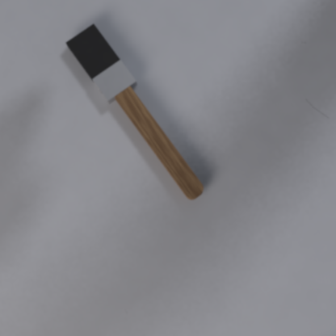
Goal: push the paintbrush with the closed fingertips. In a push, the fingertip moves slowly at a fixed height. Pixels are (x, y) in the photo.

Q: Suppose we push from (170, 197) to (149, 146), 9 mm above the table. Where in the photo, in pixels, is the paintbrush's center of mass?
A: (129, 102)

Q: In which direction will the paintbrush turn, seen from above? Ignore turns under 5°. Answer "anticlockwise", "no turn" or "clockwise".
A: no turn
